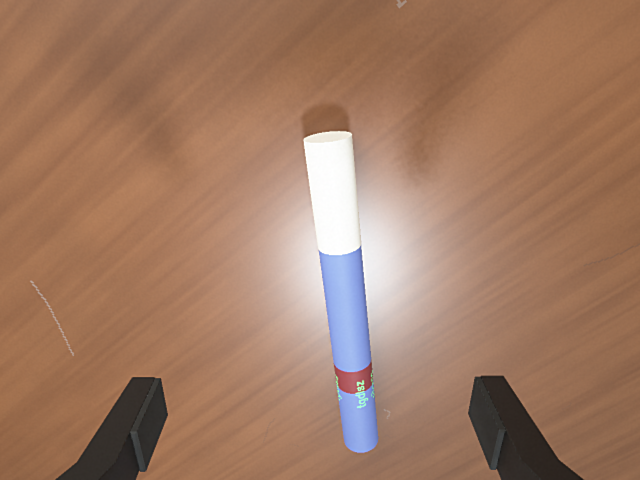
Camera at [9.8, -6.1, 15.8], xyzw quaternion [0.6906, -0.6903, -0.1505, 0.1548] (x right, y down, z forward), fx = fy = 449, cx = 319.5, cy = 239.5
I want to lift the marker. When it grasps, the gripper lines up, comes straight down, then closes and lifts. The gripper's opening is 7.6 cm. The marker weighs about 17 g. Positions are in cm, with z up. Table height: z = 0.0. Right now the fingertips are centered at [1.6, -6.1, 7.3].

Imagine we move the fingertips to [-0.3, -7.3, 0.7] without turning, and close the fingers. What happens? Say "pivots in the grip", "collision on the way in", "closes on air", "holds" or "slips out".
holds

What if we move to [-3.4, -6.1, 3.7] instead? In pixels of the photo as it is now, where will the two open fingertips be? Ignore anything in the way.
[214, 424] and [421, 423]

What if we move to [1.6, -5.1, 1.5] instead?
[186, 279] and [395, 279]

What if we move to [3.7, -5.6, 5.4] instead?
[155, 282] and [439, 281]

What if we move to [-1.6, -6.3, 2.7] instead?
[221, 369] and [426, 368]
